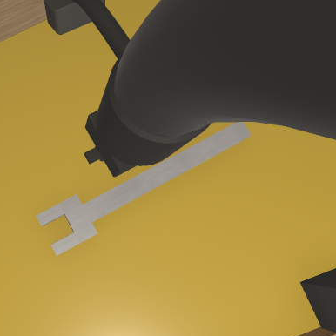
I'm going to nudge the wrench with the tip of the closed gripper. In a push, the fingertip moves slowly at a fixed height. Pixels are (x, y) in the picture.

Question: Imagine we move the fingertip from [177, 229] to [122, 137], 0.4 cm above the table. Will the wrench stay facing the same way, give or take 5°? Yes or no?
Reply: No
